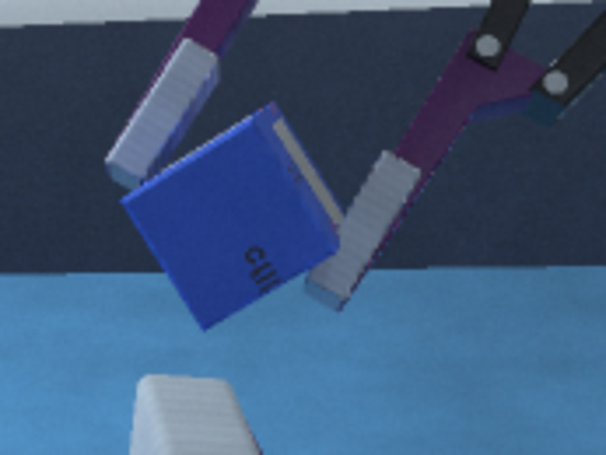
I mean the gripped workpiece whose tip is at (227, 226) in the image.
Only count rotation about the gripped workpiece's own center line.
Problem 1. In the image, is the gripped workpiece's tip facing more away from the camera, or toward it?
Toward
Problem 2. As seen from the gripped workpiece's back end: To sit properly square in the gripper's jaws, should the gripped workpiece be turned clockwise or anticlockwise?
Clockwise
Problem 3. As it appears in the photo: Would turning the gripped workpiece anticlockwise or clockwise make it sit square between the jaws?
Anticlockwise
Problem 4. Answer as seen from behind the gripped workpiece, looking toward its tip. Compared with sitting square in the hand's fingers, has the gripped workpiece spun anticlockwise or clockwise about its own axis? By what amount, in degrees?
Anticlockwise, 28°
